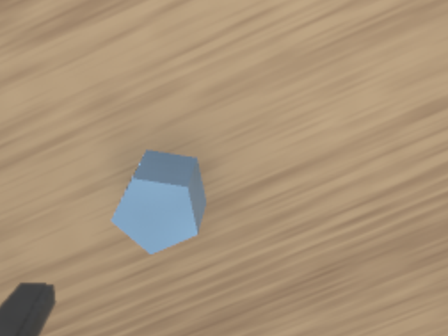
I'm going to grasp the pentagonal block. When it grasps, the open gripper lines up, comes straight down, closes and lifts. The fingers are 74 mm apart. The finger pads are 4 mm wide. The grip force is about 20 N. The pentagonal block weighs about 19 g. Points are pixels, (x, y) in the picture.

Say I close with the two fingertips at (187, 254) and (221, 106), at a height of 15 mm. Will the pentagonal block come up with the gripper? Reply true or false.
false
